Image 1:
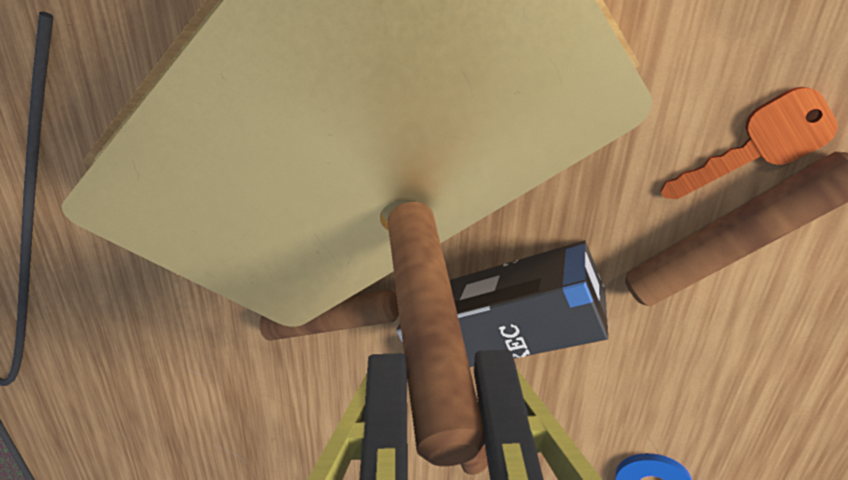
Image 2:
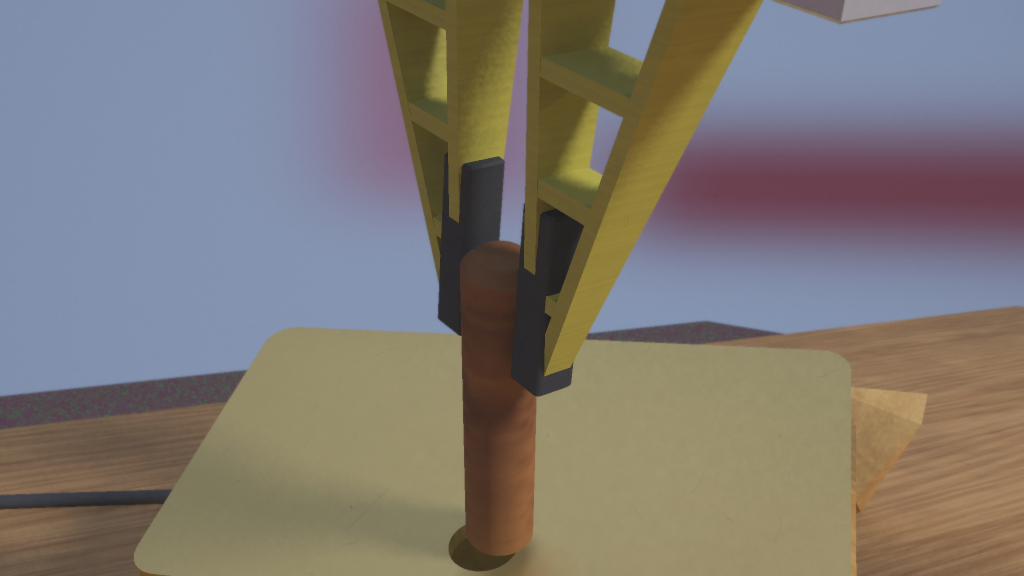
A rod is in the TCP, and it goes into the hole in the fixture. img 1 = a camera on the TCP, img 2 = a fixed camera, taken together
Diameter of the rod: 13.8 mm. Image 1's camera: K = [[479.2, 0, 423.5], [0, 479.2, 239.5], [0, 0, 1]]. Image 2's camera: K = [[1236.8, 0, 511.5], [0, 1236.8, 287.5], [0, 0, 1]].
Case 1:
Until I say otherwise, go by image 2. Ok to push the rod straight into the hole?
Not yet. Swing the rod's back end 6° to the left and 4° away from the viewer, pivoting on its tip. Shift the rod 3 mm to the left. Then guide it straight in.
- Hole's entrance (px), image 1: (403, 218)
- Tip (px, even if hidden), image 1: (410, 215)
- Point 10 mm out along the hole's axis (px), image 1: (403, 242)
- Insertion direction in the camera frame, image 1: [-0.02, -0.73, 0.68]
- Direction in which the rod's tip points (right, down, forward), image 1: [-0.14, -0.68, 0.72]
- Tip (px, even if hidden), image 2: (499, 536)
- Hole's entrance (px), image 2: (483, 544)
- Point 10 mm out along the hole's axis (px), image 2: (477, 509)
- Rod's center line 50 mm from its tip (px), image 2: (499, 350)
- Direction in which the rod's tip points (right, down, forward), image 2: [-0.01, 0.79, 0.61]
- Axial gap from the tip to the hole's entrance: 2 mm
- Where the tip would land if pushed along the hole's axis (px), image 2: (500, 542)
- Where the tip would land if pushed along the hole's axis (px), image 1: (410, 211)
